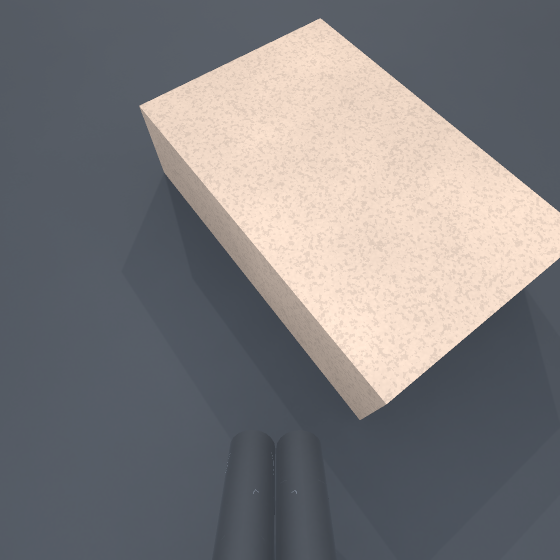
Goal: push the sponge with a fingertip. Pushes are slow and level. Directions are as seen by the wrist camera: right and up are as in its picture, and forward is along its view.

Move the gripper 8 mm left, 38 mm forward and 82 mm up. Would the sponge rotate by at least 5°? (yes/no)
yes
